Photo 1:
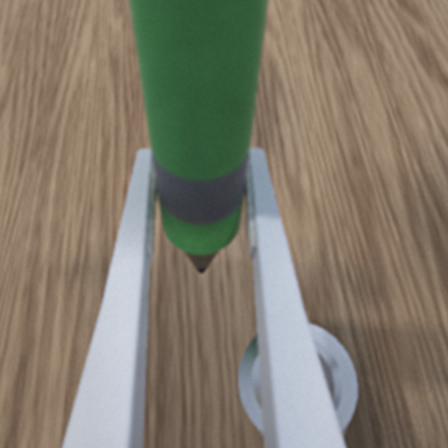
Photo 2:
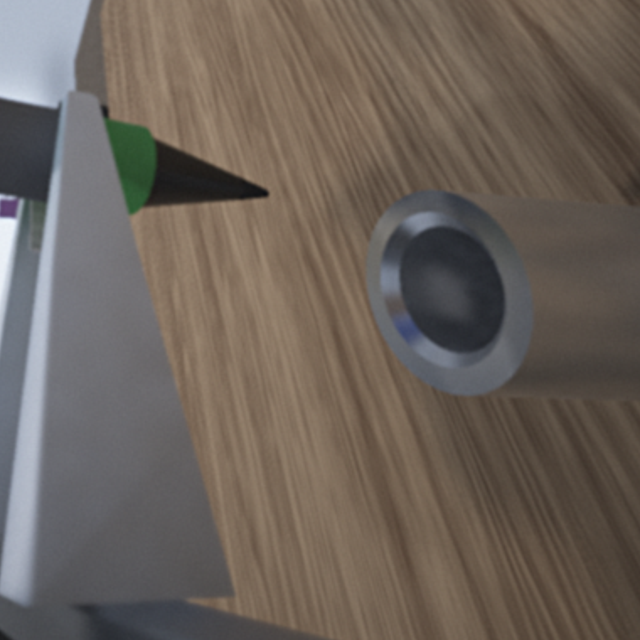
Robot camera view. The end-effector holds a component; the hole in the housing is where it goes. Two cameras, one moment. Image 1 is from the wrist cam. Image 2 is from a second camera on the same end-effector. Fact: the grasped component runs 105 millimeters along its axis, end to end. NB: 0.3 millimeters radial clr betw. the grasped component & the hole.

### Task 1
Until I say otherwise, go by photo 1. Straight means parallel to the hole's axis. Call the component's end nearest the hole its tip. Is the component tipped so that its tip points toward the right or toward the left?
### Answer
Its tip points toward the left.
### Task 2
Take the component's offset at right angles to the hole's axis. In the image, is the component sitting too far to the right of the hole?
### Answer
No
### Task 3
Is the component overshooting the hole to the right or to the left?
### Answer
left
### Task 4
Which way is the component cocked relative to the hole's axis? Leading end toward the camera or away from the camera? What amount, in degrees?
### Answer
Away, 3°
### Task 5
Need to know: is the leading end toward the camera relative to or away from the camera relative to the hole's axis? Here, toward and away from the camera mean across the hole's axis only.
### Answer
Away
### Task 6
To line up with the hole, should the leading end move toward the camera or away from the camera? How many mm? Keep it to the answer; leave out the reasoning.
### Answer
Toward, 30 mm
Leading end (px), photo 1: (201, 270)
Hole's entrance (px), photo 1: (296, 380)
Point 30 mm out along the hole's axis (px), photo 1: (292, 347)
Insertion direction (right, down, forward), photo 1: [0.19, 0.58, 0.79]
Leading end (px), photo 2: (266, 193)
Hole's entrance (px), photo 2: (434, 286)
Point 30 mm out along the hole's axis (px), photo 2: (236, 275)
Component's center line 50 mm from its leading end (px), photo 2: (27, 151)
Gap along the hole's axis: 9 mm
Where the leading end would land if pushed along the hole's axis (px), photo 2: (306, 196)
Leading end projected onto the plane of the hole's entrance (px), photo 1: (207, 282)
